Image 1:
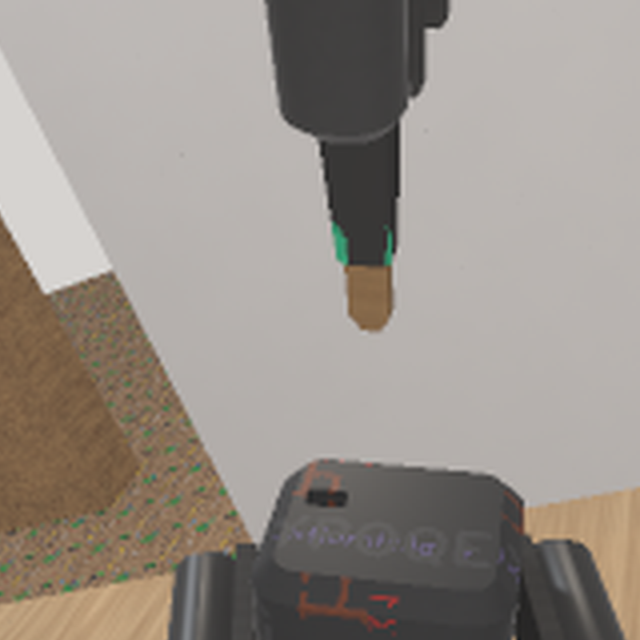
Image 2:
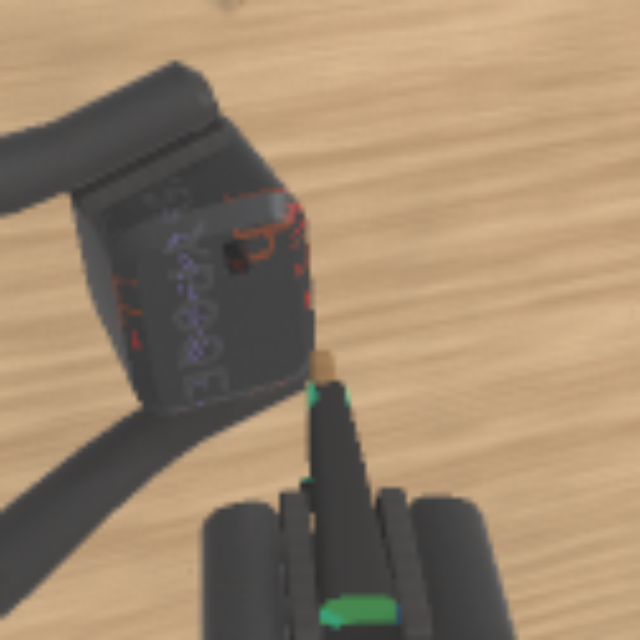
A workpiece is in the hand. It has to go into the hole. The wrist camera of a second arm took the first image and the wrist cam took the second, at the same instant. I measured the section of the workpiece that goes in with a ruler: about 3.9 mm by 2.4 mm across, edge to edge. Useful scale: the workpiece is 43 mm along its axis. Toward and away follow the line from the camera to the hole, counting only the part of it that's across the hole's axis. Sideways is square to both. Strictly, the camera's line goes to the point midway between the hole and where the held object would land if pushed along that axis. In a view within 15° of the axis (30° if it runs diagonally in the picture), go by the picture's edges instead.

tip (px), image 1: (372, 326)
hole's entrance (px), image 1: (326, 498)
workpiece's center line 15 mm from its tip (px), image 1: (363, 187)
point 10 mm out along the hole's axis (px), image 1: (324, 414)
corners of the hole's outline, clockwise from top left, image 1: (308, 487), (349, 491), (345, 508), (302, 504)
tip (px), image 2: (320, 357)
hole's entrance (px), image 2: (237, 257)
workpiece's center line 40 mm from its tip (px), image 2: (355, 611)
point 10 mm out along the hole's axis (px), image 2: (265, 297)
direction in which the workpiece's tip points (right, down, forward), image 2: [-0.03, -0.63, 0.77]
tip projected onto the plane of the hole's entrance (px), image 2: (267, 281)
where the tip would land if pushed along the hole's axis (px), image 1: (370, 483)

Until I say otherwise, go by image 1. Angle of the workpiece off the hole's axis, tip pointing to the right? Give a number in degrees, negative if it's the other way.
4

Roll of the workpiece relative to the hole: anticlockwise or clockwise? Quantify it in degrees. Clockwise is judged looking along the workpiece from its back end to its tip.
Hard to tell from this view: somewhere between 25° clockwise and 10° anticlockwise. A closer look or another angle would help.

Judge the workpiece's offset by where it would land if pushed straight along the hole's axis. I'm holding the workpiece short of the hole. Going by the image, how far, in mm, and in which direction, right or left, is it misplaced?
5 mm, right

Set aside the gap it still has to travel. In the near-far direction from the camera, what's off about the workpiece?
It's too far from the camera.

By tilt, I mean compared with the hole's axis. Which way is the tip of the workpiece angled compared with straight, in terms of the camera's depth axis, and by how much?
Away from the camera, 15°

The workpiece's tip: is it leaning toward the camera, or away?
away

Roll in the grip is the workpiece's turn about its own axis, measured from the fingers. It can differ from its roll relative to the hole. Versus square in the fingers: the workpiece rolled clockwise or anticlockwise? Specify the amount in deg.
Unclear from this view: somewhere between 22° clockwise and 13° anticlockwise. A closer look or another angle would help.
